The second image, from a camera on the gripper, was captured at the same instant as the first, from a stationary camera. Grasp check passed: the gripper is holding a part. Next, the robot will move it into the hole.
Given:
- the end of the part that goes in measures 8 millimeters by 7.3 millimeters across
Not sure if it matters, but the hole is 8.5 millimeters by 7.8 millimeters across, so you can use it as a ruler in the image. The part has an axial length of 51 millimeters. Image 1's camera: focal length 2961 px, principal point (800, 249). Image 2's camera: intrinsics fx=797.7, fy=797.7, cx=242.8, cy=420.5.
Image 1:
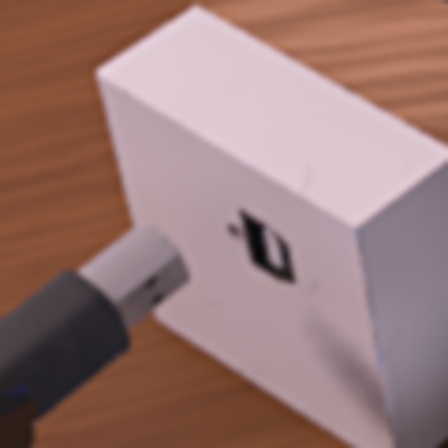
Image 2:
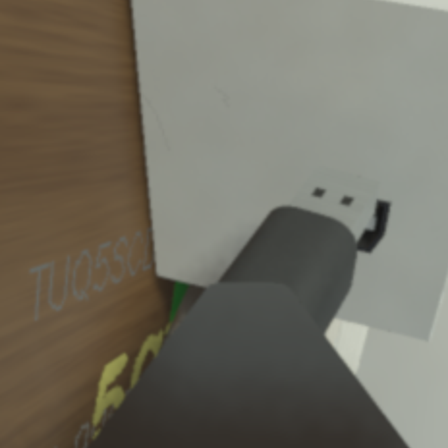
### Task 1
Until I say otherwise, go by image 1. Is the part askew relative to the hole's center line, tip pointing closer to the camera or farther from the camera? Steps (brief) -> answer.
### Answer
If it were straight, the part would be seen about 66° from end-on
It's seen about 72° from end-on
Its rear end leans 72 - 66 = 6° farther from the camera, so its tip points closer to the camera
Answer: Closer
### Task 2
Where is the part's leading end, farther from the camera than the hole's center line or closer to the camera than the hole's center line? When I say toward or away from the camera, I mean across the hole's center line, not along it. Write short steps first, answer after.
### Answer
Image 1: tip at (170, 252), hole at (268, 250)
Image 2: tip at (345, 198), hole at (351, 222)
Let g be the gap along the axis, d the offset away from image 1's camera, and s the offset downward in image 1
s ≈ -7.3 mm
In image 1 it looks 10.5 mm out along the axis: 0.9 g + 0.43 d = 10.5
In image 2 it looks -1.8 mm across the axis (right is positive): -0.84 d - 0.54 s = -1.8
Solving: g = 8.4 mm, d = 6.8 mm
Answer: Farther
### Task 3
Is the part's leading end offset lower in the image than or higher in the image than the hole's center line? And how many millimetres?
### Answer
Higher, 7.3 mm
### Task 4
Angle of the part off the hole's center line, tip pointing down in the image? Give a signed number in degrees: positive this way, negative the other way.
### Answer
-2
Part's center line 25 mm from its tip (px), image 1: (22, 367)
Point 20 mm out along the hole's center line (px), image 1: (154, 333)
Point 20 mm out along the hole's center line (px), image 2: (313, 317)
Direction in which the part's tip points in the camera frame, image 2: [0.42, -0.69, 0.60]
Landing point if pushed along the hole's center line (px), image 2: (360, 160)
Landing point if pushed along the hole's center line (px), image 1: (217, 218)
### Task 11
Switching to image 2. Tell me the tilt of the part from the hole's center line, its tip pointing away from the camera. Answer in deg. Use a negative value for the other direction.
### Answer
1
